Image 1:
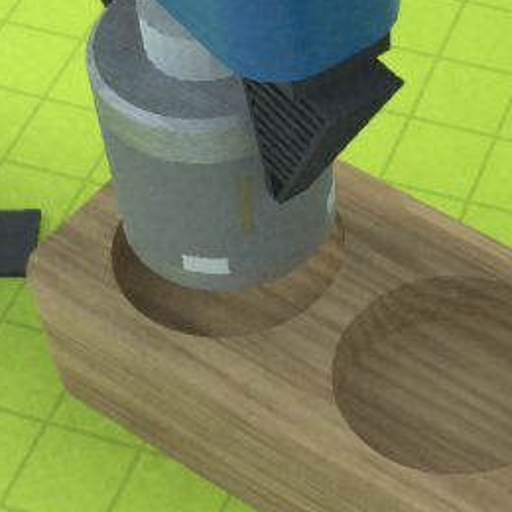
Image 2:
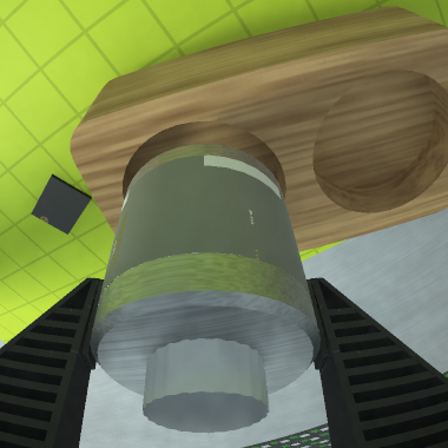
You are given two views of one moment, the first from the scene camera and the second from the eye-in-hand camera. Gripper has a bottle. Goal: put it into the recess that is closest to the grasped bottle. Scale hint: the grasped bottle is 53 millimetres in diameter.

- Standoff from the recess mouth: 1.07 cm
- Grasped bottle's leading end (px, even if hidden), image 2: [204, 210]
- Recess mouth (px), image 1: [228, 244]
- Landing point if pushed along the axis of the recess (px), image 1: [234, 241]
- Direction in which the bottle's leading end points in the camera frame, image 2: [-0.01, -0.53, 0.85]
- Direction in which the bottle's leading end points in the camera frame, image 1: [0.00, 0.58, 0.82]
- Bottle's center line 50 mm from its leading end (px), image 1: [208, 65]
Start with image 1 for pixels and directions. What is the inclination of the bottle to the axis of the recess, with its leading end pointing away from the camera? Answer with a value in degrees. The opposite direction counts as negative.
0
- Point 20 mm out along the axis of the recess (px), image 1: [219, 191]
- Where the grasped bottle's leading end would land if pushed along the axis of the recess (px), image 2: [204, 191]
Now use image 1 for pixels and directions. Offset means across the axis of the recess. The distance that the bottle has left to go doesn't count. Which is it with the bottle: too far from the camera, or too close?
Too far from the camera, 0.9 mm.
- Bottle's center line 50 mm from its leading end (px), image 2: [205, 340]
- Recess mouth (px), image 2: [204, 196]
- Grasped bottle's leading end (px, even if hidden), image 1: [230, 213]
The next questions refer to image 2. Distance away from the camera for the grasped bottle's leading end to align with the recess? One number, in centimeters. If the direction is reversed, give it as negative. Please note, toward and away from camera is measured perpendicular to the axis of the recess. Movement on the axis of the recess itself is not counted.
0.20
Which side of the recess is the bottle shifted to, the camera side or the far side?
The camera side, 2.0 mm.
